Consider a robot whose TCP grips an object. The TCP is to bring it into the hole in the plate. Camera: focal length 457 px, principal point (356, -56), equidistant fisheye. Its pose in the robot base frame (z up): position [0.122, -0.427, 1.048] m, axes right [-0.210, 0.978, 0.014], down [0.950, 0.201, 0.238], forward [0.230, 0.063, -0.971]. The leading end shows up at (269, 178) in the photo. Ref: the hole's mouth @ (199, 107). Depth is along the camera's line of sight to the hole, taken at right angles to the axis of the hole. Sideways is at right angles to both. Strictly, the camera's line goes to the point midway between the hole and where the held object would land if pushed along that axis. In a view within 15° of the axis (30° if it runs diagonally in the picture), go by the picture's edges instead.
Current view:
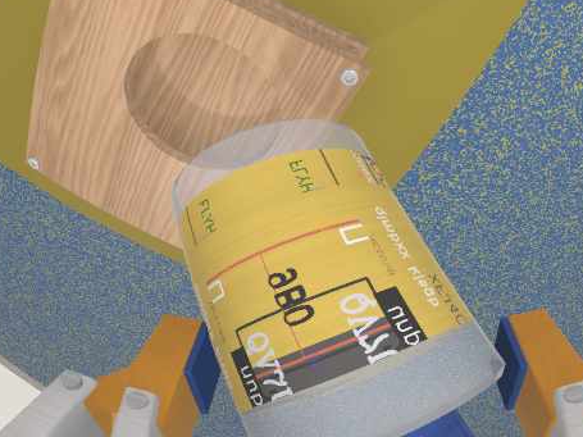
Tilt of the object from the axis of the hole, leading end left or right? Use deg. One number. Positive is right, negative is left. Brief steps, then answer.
Leading end at (269, 178)
50 mm back along its center line: (337, 329)
If it were straight, that would be at (240, 320)
The difference has a component of 104.2 px right
At about 4.25 px/mm, that's 104.2 / 4.25 = 24.5 mm
Its tail end leans asin(24.5 / 50) = 29° that way, so its leading end points left
So: -29
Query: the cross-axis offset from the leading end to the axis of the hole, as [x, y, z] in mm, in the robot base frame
[7.4, -31.8, 0.0]
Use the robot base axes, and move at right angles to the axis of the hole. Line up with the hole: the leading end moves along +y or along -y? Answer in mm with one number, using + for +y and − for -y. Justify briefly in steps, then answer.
Move right ≈ -29.9 mm, along [0.19, 0.98, 0.00]
Move to the far side ≈ 13.2 mm, along [0.98, -0.19, 0.00]
y: -29.9 × 0.98 + 13.2 × -0.19 = -31.8 mm
So: -31.8
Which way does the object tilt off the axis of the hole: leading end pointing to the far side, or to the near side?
near side
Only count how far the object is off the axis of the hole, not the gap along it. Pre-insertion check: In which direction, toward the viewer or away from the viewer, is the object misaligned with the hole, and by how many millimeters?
Toward the viewer, 13.2 mm
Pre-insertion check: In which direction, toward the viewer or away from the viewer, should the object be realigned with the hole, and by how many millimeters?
Away from the viewer, 13.2 mm
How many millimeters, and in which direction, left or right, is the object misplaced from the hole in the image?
29.9 mm, right
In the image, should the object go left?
Yes
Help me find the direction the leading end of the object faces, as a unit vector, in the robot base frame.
[-0.20, -0.46, -0.87]
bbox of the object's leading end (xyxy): [177, 118, 354, 223]
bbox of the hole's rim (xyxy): [125, 33, 280, 169]
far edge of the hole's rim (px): (183, 162)
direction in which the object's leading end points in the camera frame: [-0.42, -0.48, 0.77]
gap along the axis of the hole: 36.7 mm
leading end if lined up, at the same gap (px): (167, 170)
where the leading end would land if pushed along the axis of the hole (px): (284, 111)
